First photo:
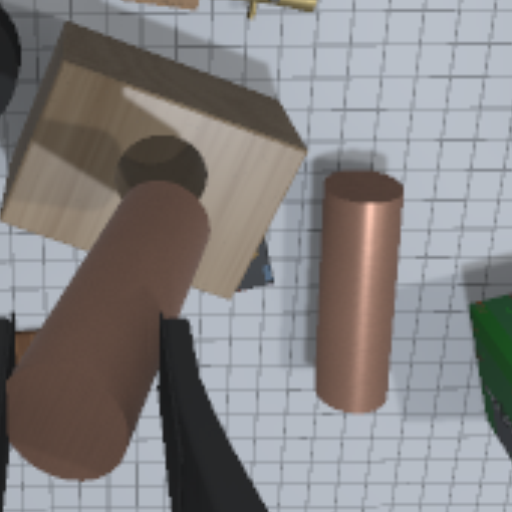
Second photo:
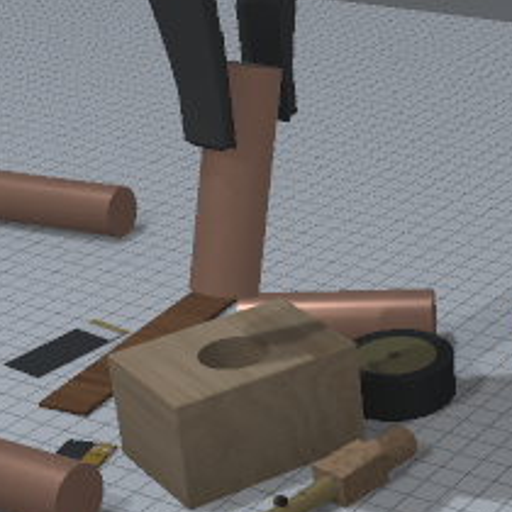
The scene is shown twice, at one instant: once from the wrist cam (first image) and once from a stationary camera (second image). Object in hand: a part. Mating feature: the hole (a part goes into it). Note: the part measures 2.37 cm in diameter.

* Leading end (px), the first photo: (162, 224)
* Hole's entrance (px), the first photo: (161, 177)
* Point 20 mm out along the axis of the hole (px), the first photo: (167, 212)
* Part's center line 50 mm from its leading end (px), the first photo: (105, 337)
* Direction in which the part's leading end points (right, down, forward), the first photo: [0.30, -0.32, 0.90]
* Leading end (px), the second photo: (224, 291)
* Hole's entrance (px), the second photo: (233, 352)
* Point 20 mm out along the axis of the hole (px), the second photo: (227, 300)
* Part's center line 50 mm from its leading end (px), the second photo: (238, 143)
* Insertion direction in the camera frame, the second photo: [0.05, 0.88, 0.48]
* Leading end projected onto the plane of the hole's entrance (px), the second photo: (231, 350)
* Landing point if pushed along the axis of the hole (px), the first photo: (156, 184)
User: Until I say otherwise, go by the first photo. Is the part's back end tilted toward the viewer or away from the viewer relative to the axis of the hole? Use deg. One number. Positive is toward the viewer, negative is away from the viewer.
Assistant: 4
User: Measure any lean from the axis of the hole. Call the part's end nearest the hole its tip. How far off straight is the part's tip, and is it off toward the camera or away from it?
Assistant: 4°, away from the camera
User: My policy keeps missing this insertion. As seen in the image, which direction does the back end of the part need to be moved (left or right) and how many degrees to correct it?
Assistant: Right, 17 degrees
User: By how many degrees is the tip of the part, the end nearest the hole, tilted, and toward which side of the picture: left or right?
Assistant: 17° to the right
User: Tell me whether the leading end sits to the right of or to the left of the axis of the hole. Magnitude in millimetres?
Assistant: Left, 2 mm
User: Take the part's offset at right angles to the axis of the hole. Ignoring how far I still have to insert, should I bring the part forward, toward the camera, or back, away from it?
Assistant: I should bring it forward.
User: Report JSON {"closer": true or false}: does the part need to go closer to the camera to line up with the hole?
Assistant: {"closer": true}
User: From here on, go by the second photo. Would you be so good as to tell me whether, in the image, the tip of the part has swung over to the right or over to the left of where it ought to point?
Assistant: It has swung 12° over to the left.
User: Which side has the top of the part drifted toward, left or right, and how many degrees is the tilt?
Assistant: Right, 12°
